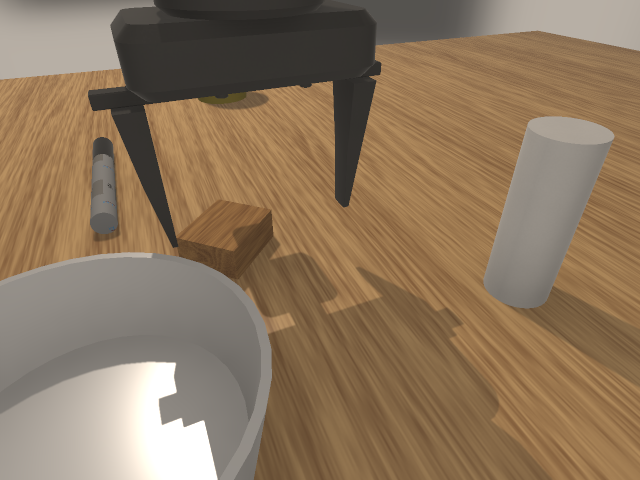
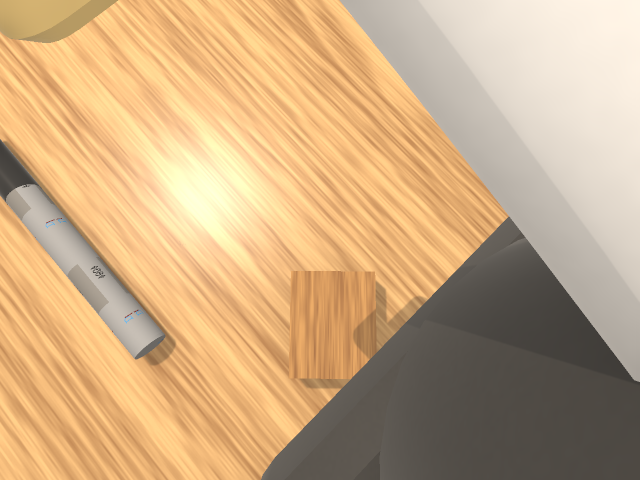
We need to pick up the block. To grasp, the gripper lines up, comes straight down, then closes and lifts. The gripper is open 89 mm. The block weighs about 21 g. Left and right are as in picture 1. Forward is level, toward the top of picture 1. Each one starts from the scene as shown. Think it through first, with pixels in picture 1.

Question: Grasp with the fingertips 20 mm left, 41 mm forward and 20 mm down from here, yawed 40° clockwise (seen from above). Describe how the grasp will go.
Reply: Open fingertips: (180, 204) and (309, 224)
Their height above the table: 16 mm
Way in: clear.
The fingers overlap it by 4 mm from their tips.
Width at the pads: 38 mm
Once gripped, the pads press on it head-on.
Weight: about 21 g
Center of mass: (227, 236), 19 mm horizontally from the middle of where it's gripped
The pads can hold that.
Answer: It's held firmly, and lifts cleanly.

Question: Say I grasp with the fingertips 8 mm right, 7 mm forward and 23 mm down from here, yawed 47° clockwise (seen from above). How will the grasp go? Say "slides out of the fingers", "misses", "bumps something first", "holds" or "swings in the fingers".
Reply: Open fingertips: (216, 232) and (355, 267)
Their height above the table: 12 mm
Way in: a finger hits the block at (219, 217).
Answer: bumps something first

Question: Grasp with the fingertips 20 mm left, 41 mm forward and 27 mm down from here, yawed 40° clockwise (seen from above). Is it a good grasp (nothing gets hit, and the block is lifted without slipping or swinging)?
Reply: Open fingertips: (181, 213) and (308, 233)
Their height above the table: 8 mm
Way in: clear.
The fingers overlap it by 12 mm from their tips.
Width at the pads: 38 mm
Once gripped, the pads press on it head-on.
Weight: about 21 g
Center of mass: (227, 236), 20 mm horizontally from the middle of where it's gripped
The pads can hold that.
Answer: Yes

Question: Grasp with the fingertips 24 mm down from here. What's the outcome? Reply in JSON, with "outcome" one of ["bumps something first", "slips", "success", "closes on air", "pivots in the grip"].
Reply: Open fingertips: (186, 278) and (338, 238)
Their height above the table: 12 mm
Way in: clear.
The fingers overlap it by 8 mm from their tips.
They meet a corner or a slope.
That's too steep for friction to hold.
Answer: {"outcome": "slips"}

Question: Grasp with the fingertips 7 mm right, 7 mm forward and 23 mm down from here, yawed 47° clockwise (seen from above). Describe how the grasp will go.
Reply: Open fingertips: (215, 232) and (354, 267)
Their height above the table: 13 mm
Way in: a finger hits the block at (218, 218).
Answer: A finger hits the block on the way in.

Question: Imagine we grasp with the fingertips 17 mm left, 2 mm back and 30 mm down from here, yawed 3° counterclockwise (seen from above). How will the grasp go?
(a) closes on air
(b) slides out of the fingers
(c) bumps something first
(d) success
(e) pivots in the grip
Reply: Open fingertips: (155, 291) and (308, 246)
Their height above the table: 6 mm
Way in: clear.
The fingers overlap it by 14 mm from their tips.
They meet a corner or a slope.
That's too steep for friction to hold.
Answer: b

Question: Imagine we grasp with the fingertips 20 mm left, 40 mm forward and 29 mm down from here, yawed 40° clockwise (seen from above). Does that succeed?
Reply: Open fingertips: (182, 216) and (309, 236)
Their height above the table: 7 mm
Way in: clear.
The fingers overlap it by 13 mm from their tips.
Width at the pads: 38 mm
Once gripped, the pads press on it head-on.
Weight: about 21 g
Center of mass: (227, 236), 19 mm horizontally from the middle of where it's gripped
The pads can hold that.
Answer: Yes.
